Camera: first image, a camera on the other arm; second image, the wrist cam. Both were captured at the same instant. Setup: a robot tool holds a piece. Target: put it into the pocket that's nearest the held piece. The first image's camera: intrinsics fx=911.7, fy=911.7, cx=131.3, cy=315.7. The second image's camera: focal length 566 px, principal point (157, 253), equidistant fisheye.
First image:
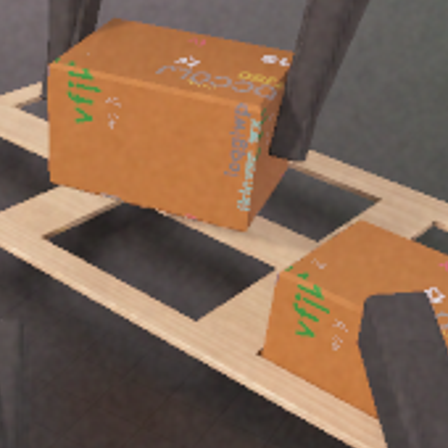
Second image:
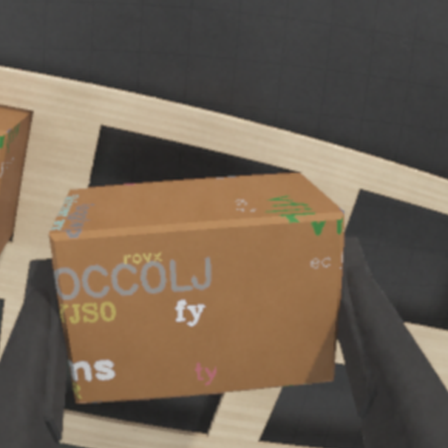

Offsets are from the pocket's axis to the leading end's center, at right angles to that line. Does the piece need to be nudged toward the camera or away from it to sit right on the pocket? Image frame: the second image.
Toward it
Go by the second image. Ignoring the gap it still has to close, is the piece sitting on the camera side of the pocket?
No
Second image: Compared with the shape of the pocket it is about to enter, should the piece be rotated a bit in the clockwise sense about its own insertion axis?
Yes
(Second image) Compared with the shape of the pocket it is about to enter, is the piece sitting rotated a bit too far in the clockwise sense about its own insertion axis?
No
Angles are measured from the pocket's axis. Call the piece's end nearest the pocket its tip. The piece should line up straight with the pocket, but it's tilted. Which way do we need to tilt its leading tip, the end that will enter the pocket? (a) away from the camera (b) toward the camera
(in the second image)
b
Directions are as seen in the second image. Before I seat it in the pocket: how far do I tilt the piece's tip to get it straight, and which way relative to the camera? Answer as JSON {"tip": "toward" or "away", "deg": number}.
{"tip": "toward", "deg": 3}
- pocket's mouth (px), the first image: (160, 250)
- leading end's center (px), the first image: (171, 177)
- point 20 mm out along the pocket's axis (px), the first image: (167, 175)
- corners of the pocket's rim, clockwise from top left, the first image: (39, 237), (131, 193), (283, 264), (196, 321)
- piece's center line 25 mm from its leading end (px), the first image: (178, 73)
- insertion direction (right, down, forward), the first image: [-0.07, 0.81, 0.58]
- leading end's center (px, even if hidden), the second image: (190, 253)
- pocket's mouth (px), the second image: (186, 215)
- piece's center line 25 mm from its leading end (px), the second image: (202, 307)
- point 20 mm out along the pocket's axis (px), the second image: (192, 249)
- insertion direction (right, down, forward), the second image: [-0.02, -0.40, 0.91]
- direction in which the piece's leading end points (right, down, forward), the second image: [-0.02, -0.36, 0.93]
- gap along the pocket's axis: 18.9 mm
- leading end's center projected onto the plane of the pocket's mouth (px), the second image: (184, 221)
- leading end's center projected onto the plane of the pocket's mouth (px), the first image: (164, 248)
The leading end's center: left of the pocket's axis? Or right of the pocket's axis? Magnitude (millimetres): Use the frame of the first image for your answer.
right, 0.8 mm
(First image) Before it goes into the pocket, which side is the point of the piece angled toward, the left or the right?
It's angled toward the right.
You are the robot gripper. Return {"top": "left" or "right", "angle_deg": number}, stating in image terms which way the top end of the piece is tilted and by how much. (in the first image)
{"top": "left", "angle_deg": 2}
